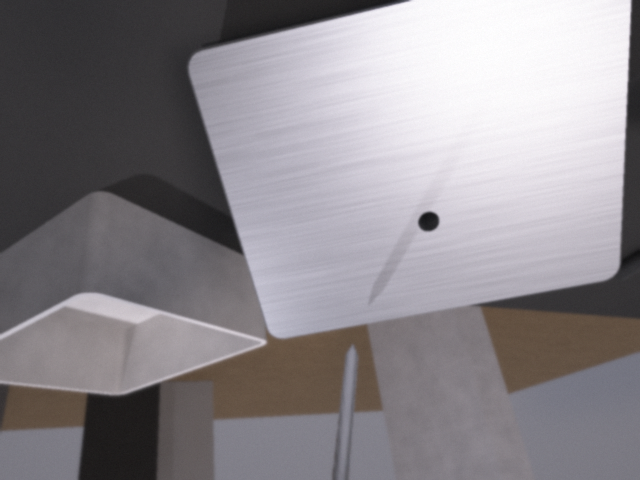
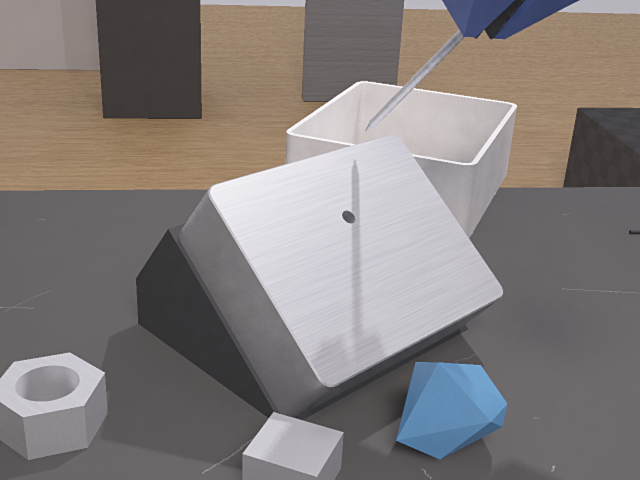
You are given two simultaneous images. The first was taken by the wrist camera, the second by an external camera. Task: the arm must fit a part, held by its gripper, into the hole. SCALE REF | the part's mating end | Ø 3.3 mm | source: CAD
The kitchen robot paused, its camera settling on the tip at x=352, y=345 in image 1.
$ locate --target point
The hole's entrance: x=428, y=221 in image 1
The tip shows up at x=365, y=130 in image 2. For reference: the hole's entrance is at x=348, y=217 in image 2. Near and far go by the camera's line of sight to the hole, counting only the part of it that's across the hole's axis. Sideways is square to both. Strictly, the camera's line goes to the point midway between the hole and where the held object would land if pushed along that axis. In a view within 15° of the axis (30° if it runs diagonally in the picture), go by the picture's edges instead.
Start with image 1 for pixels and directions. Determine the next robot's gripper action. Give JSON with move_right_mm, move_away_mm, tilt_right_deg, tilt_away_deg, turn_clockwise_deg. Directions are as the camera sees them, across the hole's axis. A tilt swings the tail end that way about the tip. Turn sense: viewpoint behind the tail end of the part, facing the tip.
{"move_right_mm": 28.2, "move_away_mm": -26.2, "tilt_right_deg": 7, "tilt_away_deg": 2, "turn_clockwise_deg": 0}
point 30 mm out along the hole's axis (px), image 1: x=460, y=275
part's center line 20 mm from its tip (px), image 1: x=348, y=396
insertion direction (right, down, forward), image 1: [0.00, -0.40, 0.92]
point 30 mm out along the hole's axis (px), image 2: x=391, y=171
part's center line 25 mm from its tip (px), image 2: x=405, y=90
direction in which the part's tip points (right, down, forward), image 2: [-0.55, 0.51, 0.66]
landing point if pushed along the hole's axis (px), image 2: x=356, y=141
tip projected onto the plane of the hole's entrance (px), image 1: x=351, y=329
